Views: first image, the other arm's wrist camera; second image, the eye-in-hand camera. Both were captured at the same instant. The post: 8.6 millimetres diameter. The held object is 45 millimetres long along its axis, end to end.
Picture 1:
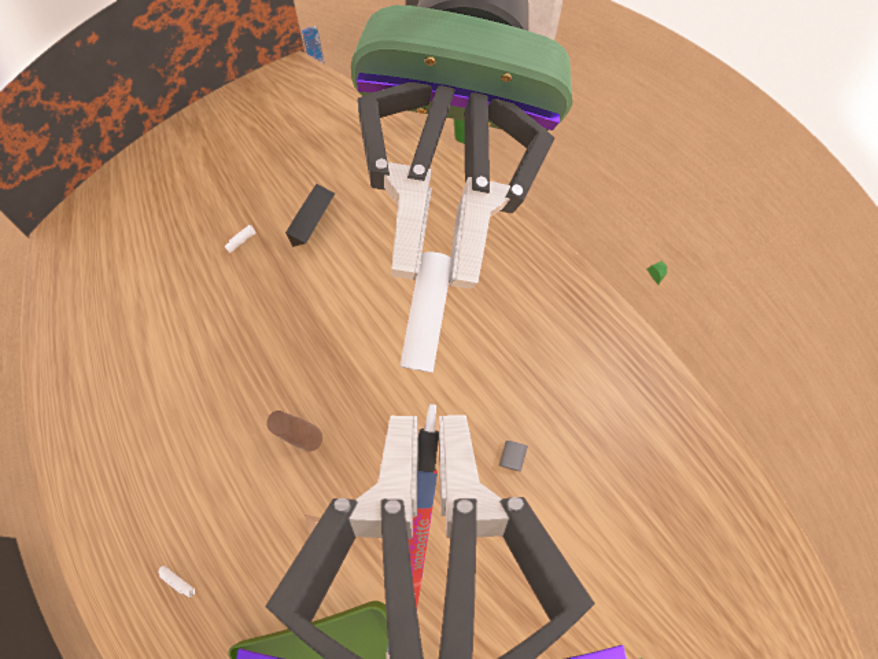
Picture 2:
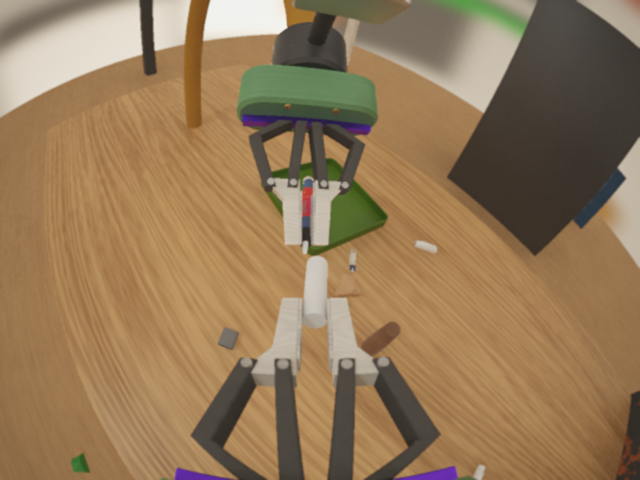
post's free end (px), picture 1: x=432, y=404
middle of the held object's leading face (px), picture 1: x=416, y=369
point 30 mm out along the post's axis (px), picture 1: x=443, y=326
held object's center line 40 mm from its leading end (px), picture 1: x=434, y=268
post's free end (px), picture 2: x=304, y=252
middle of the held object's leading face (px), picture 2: x=317, y=263
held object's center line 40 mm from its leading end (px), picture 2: x=314, y=314
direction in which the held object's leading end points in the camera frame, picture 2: [0.03, -0.58, 0.82]
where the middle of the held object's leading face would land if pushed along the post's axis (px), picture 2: x=317, y=252
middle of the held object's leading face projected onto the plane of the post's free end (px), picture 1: x=412, y=402
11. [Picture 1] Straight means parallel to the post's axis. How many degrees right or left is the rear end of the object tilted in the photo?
2.2° right.
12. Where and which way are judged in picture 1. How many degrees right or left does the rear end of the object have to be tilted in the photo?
2.2° left.
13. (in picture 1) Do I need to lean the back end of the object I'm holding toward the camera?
Yes.
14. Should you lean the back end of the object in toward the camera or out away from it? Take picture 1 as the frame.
toward
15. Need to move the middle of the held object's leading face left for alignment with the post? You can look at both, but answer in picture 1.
no
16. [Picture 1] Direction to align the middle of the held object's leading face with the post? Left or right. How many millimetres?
right, 7.9 mm
